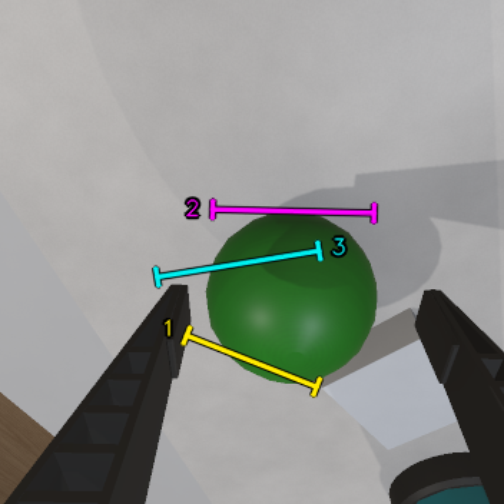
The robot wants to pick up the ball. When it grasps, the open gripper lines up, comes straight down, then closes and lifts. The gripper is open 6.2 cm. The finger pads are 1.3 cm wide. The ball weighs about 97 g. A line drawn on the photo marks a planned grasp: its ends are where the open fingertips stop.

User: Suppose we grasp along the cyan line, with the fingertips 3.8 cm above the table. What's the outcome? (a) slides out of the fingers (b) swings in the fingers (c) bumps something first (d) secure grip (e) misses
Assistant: c
